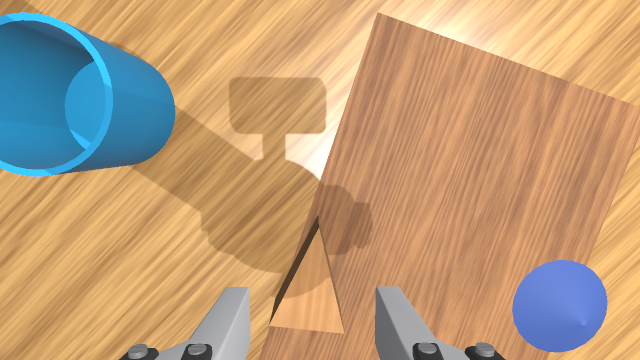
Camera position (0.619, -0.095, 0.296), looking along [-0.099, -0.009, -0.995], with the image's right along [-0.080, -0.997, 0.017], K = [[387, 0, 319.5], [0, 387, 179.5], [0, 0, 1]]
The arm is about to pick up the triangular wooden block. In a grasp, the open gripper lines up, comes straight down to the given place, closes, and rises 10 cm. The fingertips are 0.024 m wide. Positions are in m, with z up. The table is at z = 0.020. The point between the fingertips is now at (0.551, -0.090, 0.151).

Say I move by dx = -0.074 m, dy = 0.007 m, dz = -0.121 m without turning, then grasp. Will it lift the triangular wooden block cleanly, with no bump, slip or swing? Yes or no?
No

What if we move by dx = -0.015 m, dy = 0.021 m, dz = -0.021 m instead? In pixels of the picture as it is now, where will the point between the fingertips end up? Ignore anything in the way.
(268, 330)

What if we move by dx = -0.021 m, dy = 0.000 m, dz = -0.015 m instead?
(316, 345)

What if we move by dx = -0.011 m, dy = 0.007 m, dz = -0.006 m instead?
(297, 337)
